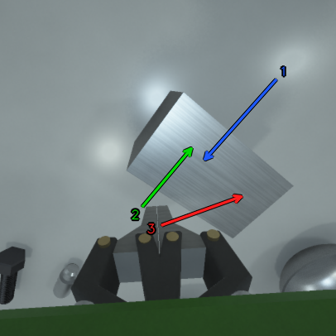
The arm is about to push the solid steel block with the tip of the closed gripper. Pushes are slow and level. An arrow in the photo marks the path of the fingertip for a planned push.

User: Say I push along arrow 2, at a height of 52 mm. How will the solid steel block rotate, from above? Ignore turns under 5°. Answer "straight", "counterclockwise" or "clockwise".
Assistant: clockwise
